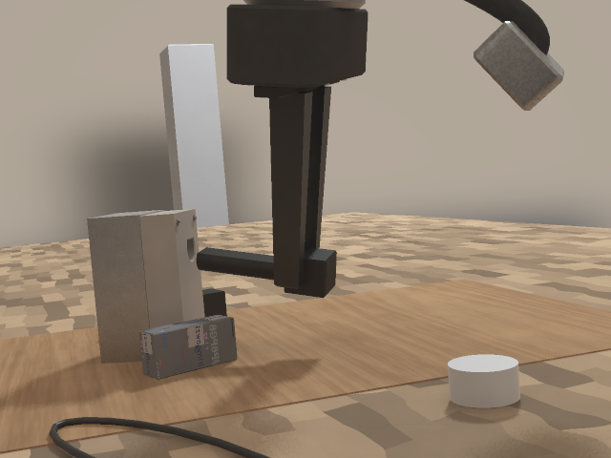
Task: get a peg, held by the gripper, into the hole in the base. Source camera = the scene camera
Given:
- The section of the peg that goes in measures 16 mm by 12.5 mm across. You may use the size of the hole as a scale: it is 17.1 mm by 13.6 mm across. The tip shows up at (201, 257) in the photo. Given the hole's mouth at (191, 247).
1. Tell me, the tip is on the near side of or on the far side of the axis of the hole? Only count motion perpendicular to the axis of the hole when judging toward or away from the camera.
near side
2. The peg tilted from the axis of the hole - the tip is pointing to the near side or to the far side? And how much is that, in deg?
10° to the far side
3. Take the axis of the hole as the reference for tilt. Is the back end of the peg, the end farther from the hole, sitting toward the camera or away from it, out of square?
Toward the camera
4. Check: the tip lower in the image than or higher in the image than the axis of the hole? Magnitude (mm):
6.5 mm lower
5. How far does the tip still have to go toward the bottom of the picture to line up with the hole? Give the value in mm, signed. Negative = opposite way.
-6.5
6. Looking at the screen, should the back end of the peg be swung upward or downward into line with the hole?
upward
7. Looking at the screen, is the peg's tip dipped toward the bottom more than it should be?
No
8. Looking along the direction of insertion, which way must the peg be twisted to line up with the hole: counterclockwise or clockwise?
clockwise
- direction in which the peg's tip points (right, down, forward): [-0.95, -0.11, 0.29]
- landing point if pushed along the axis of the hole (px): (187, 258)
